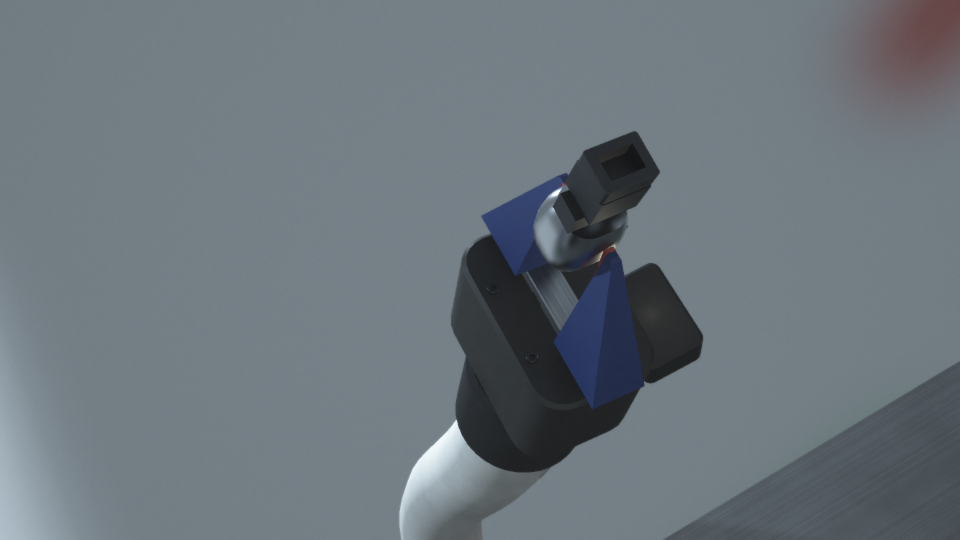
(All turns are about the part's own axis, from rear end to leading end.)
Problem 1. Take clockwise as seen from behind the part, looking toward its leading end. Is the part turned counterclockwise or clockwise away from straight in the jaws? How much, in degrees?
Clockwise, 1°
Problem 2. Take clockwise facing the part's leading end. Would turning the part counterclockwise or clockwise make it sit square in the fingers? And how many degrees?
Clockwise, 1°
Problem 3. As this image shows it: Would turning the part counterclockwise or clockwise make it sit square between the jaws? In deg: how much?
Clockwise, 1°
